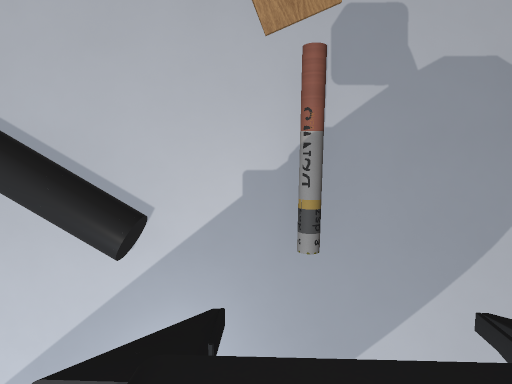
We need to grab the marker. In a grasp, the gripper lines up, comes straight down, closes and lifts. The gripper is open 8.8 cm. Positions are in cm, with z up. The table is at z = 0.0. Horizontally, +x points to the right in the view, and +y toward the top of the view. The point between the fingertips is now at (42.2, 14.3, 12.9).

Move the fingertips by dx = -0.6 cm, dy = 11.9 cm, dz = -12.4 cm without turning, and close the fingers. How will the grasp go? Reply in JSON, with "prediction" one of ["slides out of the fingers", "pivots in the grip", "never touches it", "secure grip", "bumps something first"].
{"prediction": "secure grip"}

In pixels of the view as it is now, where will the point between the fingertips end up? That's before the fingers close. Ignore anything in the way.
(304, 63)

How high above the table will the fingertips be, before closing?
0.5 cm
